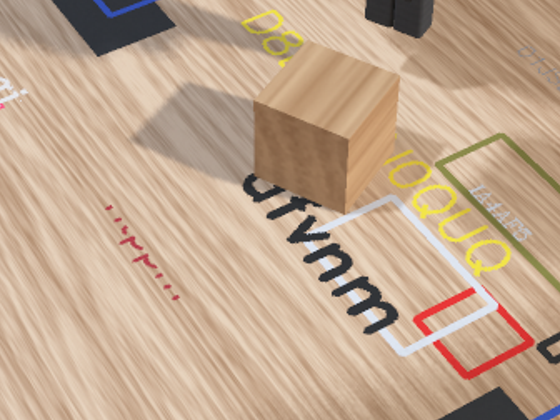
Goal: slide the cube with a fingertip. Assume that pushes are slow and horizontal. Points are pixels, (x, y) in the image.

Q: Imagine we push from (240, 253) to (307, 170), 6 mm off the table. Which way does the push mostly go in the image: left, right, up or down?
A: up

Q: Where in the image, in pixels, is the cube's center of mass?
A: (325, 126)

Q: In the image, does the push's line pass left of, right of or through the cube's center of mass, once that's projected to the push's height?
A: Through it

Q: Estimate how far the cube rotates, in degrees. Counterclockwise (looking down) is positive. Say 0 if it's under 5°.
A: 0
